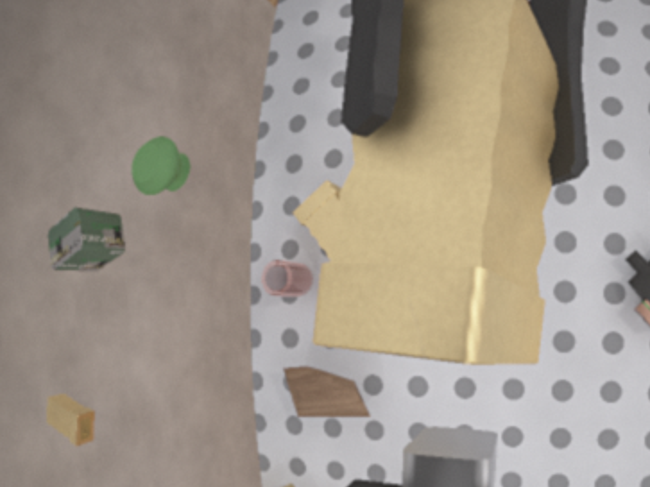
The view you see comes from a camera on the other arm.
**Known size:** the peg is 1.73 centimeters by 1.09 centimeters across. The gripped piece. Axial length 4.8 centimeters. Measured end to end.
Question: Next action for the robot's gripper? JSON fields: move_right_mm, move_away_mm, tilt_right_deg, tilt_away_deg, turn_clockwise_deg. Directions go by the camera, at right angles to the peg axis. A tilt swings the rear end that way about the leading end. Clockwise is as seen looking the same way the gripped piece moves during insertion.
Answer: {"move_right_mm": 2.9, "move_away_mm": 0.8, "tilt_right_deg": -3, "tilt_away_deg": -1, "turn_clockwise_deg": -16}

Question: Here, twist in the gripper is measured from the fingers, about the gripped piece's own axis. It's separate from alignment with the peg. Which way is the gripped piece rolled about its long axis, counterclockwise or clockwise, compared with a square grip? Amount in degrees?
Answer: counterclockwise, 31°
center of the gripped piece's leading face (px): (437, 355)
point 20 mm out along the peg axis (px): (464, 289)
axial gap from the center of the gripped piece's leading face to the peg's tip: 11.3 mm
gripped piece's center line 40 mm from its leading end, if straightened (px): (460, 70)
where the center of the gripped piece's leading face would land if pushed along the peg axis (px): (432, 441)
